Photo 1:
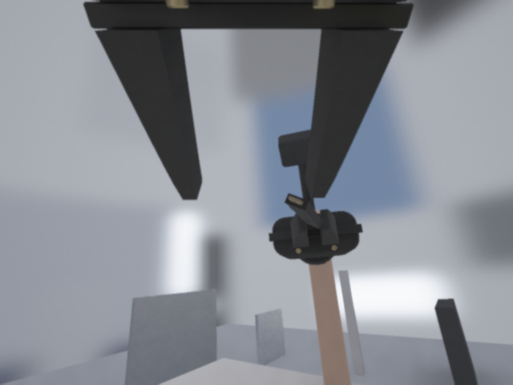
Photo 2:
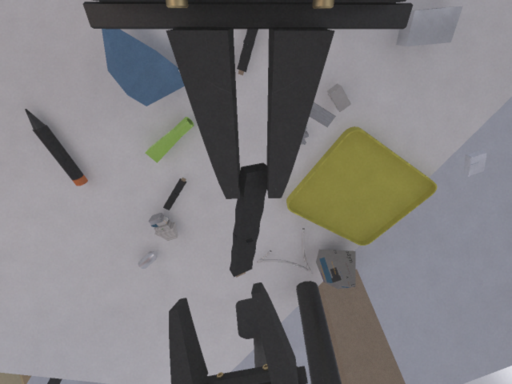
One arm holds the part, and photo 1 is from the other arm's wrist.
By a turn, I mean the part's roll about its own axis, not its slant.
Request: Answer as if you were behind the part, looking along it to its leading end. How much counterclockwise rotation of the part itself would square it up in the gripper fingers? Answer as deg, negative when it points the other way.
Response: -30.3
